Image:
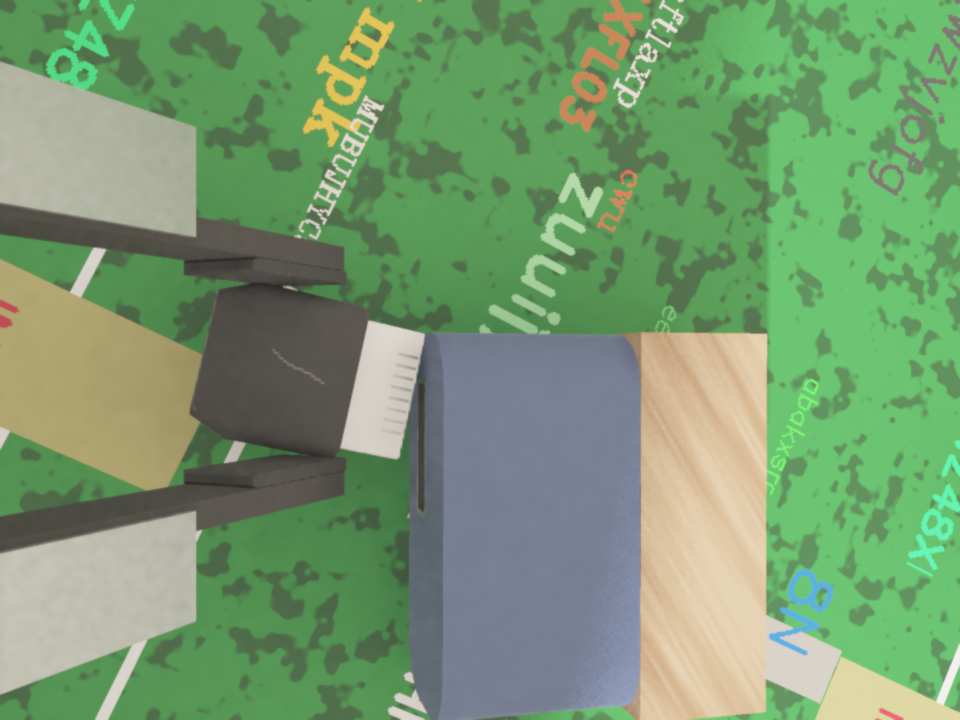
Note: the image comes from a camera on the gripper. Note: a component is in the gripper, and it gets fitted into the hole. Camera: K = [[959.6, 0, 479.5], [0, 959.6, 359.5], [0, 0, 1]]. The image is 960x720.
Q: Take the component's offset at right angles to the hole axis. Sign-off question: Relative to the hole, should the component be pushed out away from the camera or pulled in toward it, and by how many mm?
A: Out away from the camera, 2 mm
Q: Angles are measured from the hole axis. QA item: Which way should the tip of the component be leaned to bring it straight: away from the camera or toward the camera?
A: The tip should be leaned 5° toward the camera.
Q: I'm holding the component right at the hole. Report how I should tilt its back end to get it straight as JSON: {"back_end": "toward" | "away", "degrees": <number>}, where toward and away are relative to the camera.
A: {"back_end": "away", "degrees": 5}
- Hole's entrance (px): (421, 447)
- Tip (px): (408, 396)
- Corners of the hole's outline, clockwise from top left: (418, 383), (425, 384), (424, 513), (417, 507)
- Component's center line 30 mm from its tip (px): (230, 357)
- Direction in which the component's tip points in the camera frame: [0.93, 0.22, 0.30]
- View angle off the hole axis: 79 deg
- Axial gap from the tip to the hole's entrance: 3 mm
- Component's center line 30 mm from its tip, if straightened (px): (225, 397)
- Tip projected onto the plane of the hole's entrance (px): (423, 396)
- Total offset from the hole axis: 9 mm
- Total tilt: 13 deg
